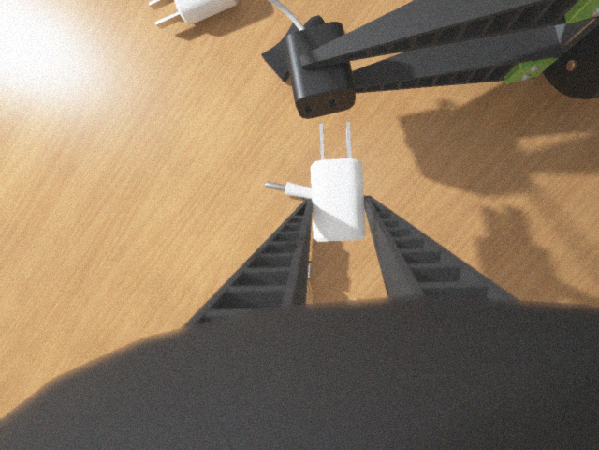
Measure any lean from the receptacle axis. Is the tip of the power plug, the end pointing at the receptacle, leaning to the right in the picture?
Yes
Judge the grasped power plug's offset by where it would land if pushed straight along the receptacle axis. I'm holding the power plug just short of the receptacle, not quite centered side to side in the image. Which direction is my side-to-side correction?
Leftward.
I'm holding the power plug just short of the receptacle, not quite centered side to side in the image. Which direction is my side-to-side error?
Rightward.
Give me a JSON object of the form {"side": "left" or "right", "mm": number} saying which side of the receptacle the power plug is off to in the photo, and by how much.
{"side": "right", "mm": 5.2}
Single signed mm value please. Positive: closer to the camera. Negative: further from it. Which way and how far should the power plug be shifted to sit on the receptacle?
-3.8
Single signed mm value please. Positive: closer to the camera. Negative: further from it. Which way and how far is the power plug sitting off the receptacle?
3.8
